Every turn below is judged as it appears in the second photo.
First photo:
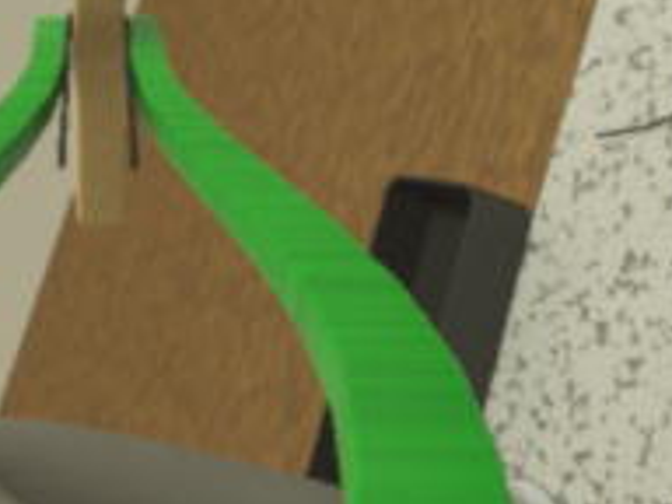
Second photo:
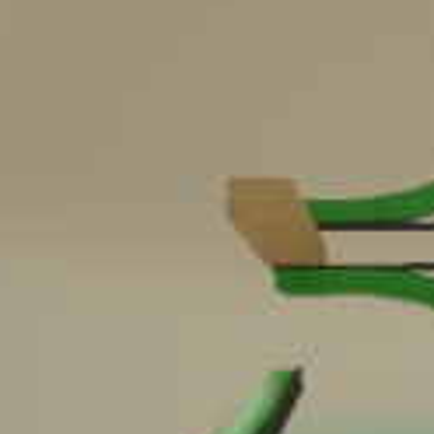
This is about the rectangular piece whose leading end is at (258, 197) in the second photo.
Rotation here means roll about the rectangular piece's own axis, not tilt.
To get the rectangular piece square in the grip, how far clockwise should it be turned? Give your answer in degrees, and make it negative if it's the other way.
-4
